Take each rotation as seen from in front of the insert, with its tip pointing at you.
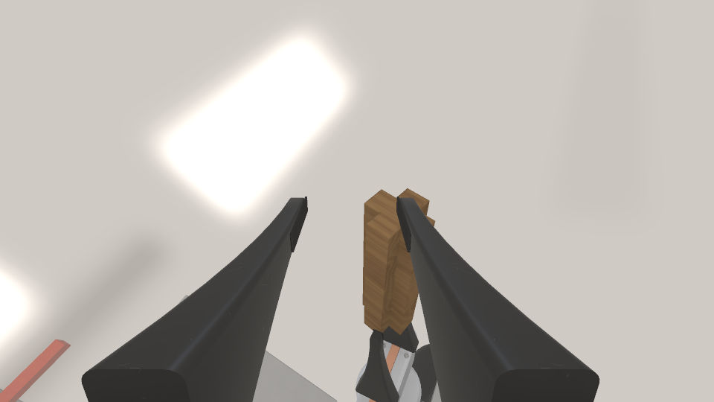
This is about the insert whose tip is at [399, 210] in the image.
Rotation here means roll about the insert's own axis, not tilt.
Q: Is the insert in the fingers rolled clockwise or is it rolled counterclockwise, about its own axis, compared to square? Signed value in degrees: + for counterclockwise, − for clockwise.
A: -16
